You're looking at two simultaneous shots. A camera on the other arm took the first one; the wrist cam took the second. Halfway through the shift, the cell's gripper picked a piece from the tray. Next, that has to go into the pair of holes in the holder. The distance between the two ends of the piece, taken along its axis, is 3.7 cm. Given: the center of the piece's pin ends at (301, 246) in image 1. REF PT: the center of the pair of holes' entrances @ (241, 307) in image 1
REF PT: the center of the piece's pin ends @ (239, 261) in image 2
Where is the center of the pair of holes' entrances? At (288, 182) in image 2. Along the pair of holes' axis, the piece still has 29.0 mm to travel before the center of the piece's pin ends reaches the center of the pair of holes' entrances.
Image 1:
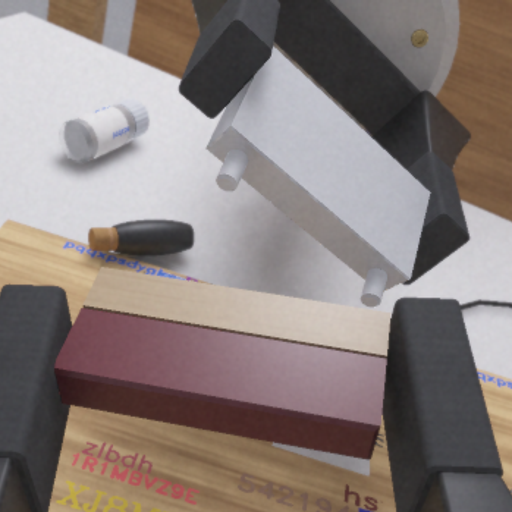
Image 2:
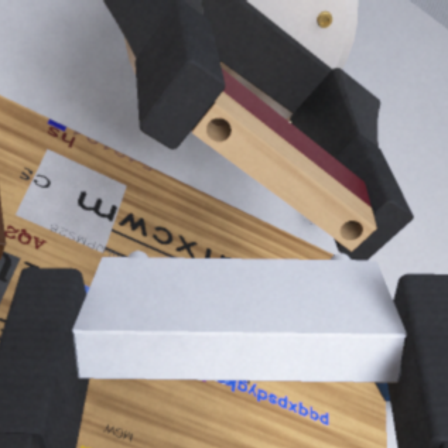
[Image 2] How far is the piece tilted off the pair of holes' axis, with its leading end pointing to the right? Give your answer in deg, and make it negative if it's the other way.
-1
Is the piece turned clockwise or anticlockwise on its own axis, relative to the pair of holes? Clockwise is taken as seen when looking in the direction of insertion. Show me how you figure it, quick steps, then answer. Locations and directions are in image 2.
Across its leading end, its midline runs from (128, 259) to (350, 262)
Matched to the pair of holes, that would run from (148, 194) to (321, 322)
So it's rolled about 38° anticlockwise
So: anticlockwise
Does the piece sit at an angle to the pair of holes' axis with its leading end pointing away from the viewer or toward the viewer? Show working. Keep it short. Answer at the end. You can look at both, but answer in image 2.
Leading end at (239, 261)
30 mm back along its center line: (238, 334)
If it were straight, that would be at (237, 359)
The difference has a component of 22.6 px toward the viewer
At about 4.48 px/mm, that's 22.6 / 4.48 = 5.0 mm
Its back end leans asin(5.0 / 30) = 10° that way, so its leading end points away from the viewer
So: away
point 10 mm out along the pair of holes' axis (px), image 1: (252, 269)
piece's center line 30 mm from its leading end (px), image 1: (334, 151)
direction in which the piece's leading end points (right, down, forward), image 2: [0.01, -0.51, 0.86]
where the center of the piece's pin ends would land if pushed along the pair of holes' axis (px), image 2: (240, 191)
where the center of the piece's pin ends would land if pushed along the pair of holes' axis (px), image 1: (278, 348)
